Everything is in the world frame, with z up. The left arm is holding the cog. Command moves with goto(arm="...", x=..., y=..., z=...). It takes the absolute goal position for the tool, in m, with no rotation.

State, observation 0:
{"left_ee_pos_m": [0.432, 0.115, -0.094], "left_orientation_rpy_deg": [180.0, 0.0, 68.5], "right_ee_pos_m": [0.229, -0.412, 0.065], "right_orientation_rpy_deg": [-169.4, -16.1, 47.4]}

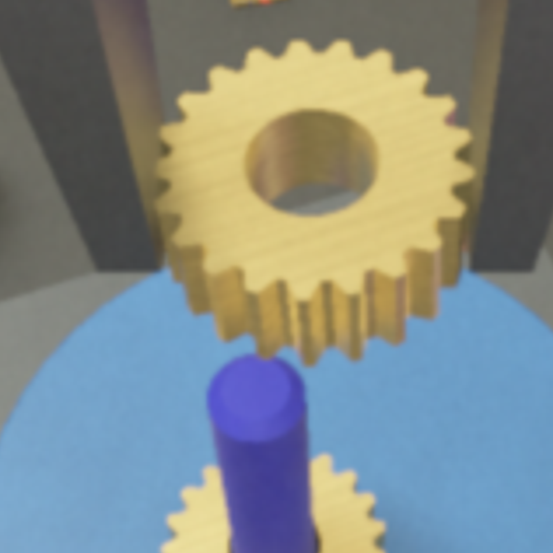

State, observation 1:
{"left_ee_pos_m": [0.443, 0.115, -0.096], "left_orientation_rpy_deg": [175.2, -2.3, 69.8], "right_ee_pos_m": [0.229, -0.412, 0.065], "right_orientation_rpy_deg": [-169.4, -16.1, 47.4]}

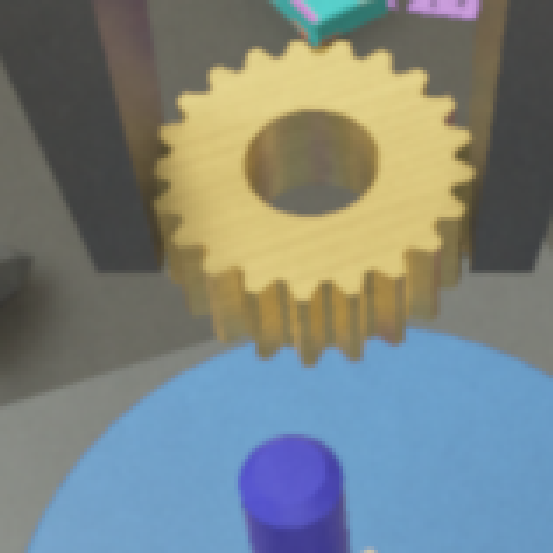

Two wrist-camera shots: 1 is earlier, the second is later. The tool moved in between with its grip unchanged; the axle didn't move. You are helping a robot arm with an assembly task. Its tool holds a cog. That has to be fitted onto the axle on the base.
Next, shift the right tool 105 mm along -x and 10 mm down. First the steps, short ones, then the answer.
Now at [0.229, -0.412, 0.065]
Move by [-0.105, 0.000, -0.010]
x: 0.229 - 0.105 = 0.124
y: -0.412 + 0.000 = -0.412
z: 0.065 - 0.010 = 0.055
Final answer: goto(arm="right", x=0.124, y=-0.412, z=0.055)

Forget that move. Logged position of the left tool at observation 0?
[0.432, 0.115, -0.094]
